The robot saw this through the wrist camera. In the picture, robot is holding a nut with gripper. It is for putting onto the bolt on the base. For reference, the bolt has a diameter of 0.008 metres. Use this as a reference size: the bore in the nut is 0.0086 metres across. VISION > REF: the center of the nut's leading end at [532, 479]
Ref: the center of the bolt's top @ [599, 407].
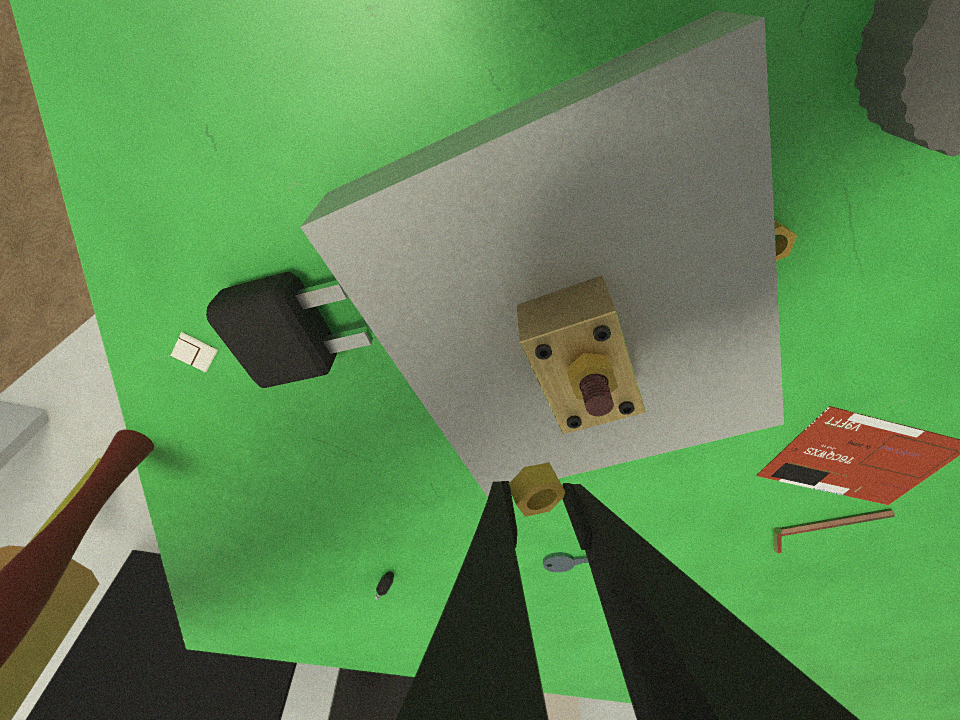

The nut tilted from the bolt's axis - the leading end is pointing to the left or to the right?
Left

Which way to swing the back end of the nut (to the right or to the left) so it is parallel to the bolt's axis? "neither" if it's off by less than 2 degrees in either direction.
Left

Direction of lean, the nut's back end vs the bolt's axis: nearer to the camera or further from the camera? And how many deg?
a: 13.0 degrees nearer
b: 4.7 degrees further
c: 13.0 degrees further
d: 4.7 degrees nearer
b

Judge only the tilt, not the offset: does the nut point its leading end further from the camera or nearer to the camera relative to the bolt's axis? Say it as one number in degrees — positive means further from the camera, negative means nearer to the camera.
-4.7

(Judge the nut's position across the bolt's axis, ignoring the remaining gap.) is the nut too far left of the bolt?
yes

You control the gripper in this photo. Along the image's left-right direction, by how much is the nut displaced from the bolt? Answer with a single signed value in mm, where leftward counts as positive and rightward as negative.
+21.4 mm

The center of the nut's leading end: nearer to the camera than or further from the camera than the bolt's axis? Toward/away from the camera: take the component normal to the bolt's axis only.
Further

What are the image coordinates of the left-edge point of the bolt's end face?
[585, 409]

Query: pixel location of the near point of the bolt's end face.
[598, 397]

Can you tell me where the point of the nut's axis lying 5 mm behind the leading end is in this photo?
[539, 494]

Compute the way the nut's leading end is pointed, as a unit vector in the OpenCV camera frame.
[-0.31, -0.60, 0.74]

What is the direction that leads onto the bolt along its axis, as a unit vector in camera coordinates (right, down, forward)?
[0.02, -0.63, 0.78]

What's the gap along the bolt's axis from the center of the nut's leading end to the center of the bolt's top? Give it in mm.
14.8 mm

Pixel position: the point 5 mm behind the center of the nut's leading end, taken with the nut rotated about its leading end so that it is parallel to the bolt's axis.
[533, 494]

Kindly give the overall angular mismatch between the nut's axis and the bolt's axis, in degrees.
18.9 degrees
